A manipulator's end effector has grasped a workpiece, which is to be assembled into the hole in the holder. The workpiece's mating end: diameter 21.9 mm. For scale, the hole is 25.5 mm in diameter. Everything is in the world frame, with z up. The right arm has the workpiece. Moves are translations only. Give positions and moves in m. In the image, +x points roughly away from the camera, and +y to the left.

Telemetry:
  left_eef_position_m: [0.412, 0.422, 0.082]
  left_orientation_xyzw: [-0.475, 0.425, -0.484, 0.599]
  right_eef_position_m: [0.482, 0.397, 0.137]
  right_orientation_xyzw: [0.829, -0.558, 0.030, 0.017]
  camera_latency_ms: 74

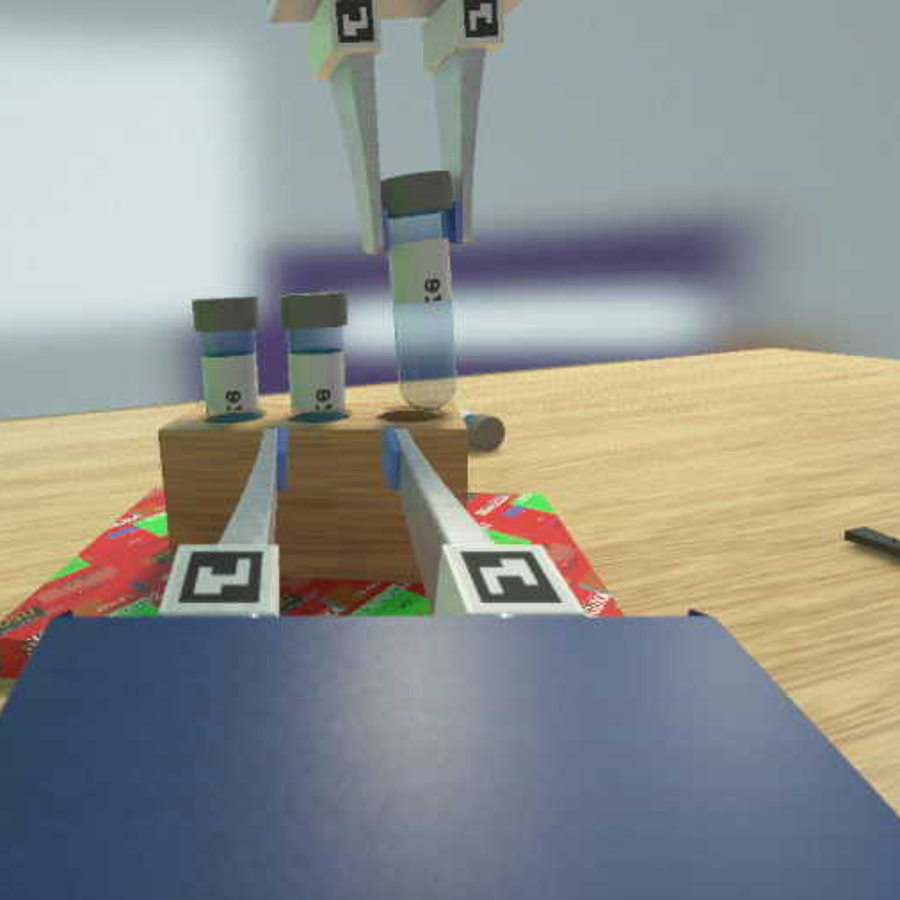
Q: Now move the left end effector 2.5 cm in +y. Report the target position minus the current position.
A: [0.000, 0.025, 0.000]
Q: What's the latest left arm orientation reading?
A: [-0.475, 0.425, -0.484, 0.599]
